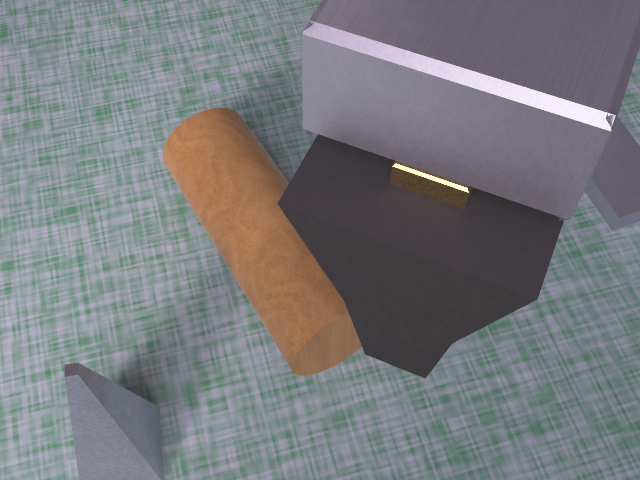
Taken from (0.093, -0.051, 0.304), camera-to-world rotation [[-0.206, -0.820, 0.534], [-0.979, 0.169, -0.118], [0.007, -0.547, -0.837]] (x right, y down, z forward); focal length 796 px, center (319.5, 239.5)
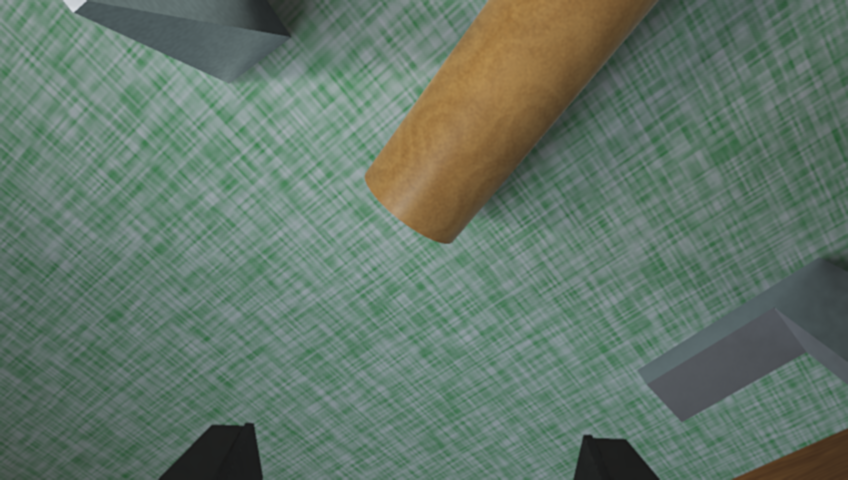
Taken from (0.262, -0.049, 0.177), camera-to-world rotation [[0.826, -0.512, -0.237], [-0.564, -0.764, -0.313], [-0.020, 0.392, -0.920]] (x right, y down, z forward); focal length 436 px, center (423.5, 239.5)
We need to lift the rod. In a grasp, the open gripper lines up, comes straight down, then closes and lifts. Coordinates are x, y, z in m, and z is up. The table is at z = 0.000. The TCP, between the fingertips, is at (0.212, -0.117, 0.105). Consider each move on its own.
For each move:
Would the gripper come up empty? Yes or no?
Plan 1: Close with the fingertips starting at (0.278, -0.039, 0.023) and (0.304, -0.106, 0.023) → No
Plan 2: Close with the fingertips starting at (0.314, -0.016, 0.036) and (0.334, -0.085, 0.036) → Yes
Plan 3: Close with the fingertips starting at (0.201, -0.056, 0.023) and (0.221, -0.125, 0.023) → Yes
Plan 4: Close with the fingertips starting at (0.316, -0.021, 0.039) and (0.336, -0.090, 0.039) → Yes
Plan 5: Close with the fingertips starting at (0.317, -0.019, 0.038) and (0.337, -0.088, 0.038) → Yes
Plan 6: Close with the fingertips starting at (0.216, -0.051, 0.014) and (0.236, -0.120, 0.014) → No
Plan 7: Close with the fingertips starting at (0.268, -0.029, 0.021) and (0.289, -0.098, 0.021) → No
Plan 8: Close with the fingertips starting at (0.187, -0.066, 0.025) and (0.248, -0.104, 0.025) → Yes
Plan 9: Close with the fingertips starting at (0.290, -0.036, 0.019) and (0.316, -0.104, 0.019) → No
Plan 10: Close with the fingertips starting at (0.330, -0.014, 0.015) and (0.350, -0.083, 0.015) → No
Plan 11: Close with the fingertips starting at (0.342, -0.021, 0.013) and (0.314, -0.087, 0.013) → Yes
